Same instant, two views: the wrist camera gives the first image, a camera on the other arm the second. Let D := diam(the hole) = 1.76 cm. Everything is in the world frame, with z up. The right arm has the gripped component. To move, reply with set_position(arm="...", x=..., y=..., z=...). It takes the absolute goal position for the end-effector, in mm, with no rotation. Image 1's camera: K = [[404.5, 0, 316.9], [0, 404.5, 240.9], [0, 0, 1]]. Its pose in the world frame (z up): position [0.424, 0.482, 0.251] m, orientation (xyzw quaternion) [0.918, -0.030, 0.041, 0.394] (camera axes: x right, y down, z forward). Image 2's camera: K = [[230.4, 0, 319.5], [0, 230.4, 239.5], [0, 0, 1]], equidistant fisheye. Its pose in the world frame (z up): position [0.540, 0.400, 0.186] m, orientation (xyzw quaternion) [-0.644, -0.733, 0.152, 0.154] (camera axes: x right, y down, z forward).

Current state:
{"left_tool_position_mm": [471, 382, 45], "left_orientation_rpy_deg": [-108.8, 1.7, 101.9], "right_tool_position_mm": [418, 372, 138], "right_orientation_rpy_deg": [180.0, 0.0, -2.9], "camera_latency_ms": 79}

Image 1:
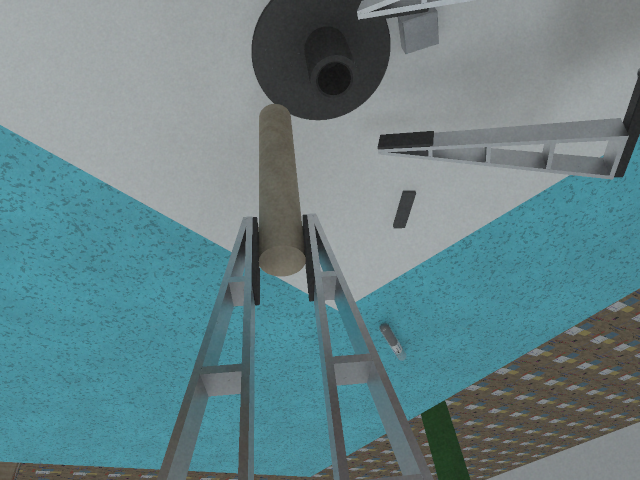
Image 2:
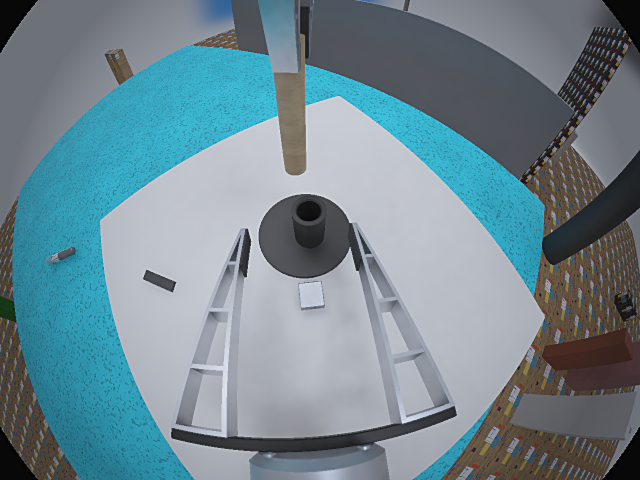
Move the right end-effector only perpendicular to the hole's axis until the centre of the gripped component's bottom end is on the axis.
set_position(arm="right", x=451, y=387, z=138)
